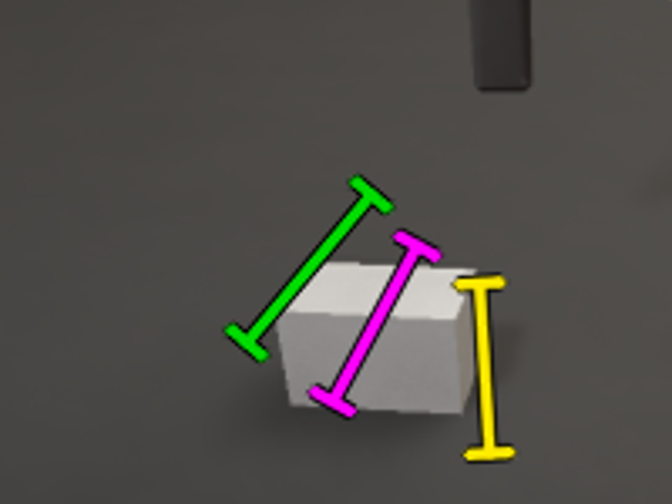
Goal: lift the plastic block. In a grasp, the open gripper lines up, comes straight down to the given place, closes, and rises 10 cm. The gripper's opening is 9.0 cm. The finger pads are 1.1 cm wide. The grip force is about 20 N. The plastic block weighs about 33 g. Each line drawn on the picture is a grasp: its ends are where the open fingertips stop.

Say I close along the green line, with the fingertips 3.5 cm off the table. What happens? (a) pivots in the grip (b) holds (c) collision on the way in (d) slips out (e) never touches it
e
